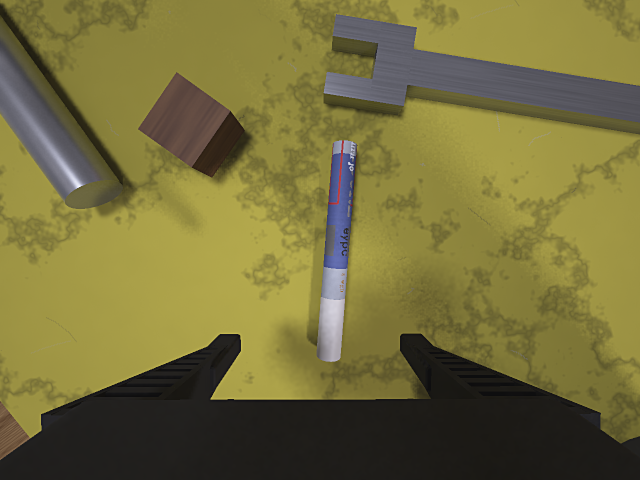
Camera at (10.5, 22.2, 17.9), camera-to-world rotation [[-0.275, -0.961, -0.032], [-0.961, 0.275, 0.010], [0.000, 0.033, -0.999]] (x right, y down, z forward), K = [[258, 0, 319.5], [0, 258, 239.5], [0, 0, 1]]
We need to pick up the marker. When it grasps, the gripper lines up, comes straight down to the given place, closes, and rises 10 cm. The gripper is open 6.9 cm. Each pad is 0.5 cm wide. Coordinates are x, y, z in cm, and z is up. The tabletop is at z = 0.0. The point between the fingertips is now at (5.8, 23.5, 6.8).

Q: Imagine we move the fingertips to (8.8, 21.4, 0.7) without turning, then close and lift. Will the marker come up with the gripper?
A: Yes.

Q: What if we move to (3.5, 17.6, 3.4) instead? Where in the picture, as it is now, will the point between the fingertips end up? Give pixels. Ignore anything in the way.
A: (432, 327)

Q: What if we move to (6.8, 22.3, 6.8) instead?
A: (340, 315)
